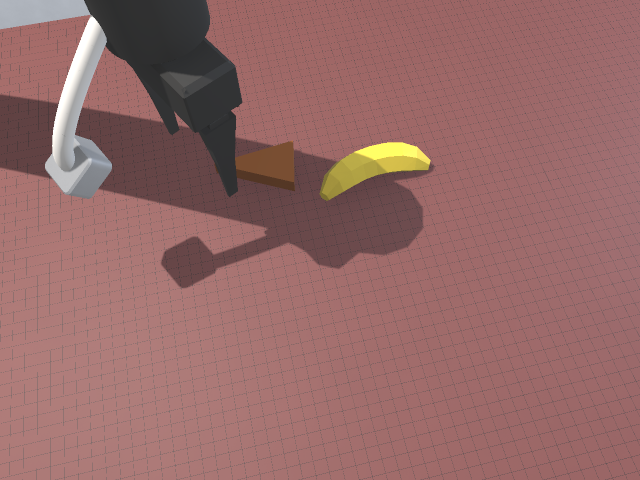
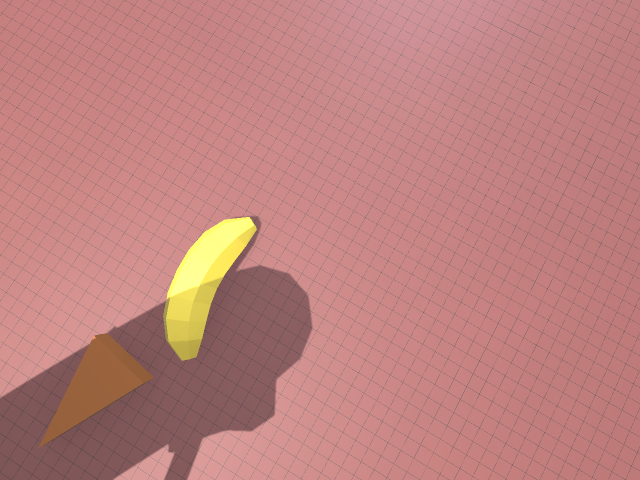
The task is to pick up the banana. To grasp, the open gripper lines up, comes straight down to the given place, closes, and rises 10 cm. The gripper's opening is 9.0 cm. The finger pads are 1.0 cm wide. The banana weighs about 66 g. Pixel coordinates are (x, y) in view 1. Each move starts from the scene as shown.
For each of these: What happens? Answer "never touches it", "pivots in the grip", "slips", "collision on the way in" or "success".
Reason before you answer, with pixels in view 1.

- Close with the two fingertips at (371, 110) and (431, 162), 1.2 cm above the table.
Way in: clear.
The fingers overlap it by 1.2 cm from their tips.
They meet a corner or a slope.
That's too steep for friction to hold.
Answer: slips

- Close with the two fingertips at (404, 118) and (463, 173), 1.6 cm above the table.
Way in: clear.
Between the pads: nothing. They close 1.0 cm to the side of it.
Answer: never touches it

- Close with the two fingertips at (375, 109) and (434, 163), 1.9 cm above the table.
Way in: clear.
The fingers overlap it by 0.5 cm from their tips.
They meet a corner or a slope.
That's too steep for friction to hold.
Answer: slips

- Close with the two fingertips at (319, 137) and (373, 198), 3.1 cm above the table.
Way in: clear.
Between the pads: nothing. They close 0.2 cm short of it.
Answer: never touches it

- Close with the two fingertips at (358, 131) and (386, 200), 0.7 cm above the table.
Way in: clear.
The fingers overlap it by 2.3 cm from their tips.
Width at the pads: 3.4 cm
Once gripped, the pads press on it head-on.
Weight: about 66 g
Center of mass: (373, 165), 0.4 cm horizontally from the middle of where it's gripped
The pads can hold that.
Answer: success

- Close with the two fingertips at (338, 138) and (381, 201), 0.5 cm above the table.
Way in: clear.
The fingers overlap it by 2.5 cm from their tips.
Width at the pads: 3.4 cm
Once gripped, the pads press on it head-on.
Weight: about 66 g
Center of mass: (373, 165), 1.5 cm horizontally from the middle of where it's gripped
The pads can hold that.
Answer: success
